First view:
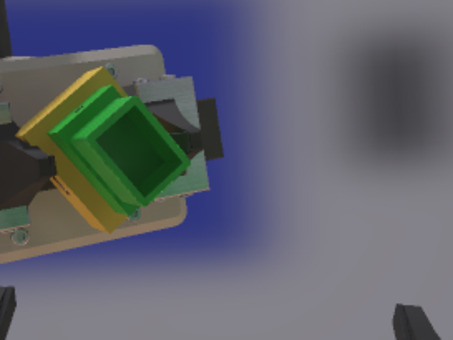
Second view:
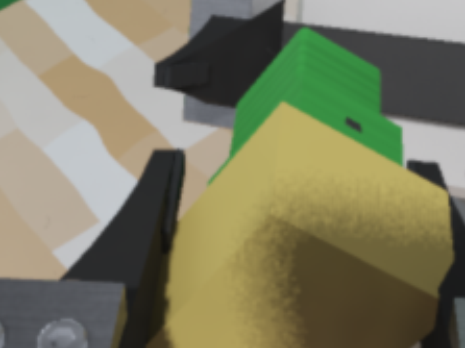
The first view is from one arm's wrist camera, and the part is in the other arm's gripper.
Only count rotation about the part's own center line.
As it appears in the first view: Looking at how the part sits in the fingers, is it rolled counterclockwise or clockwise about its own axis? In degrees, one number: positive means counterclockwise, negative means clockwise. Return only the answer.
32
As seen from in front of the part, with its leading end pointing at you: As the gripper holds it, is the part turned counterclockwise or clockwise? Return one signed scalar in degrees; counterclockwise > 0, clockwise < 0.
32
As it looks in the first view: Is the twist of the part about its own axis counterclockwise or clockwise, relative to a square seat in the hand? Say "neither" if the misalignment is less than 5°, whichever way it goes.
Counterclockwise
